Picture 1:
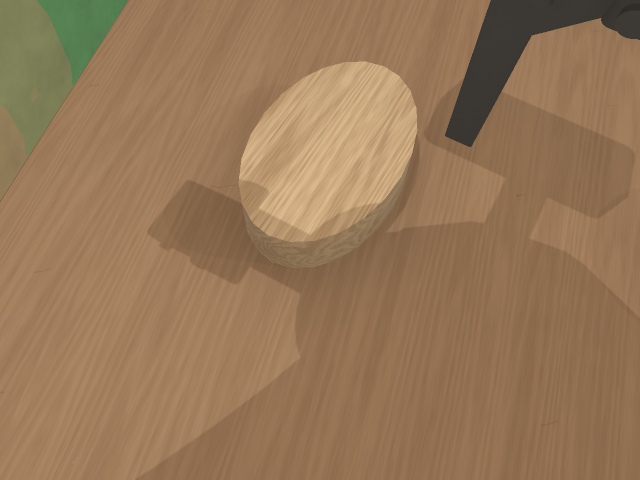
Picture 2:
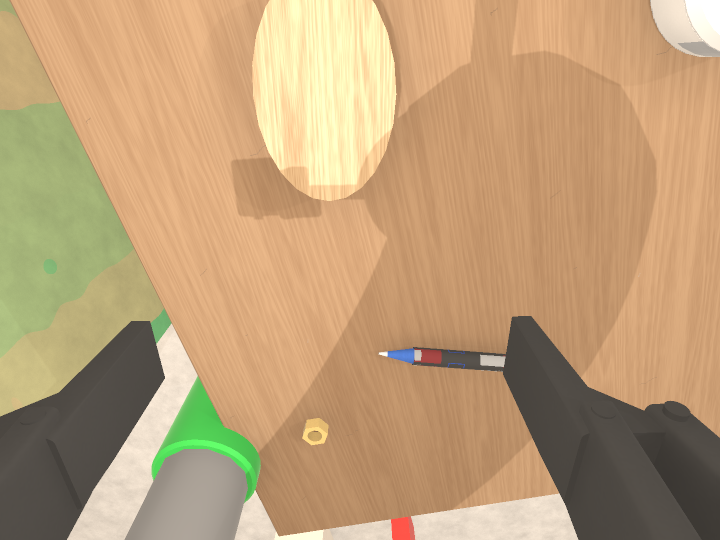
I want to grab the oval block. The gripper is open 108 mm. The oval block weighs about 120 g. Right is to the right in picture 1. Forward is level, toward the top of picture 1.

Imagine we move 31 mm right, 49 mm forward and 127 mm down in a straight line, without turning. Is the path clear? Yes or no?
Yes
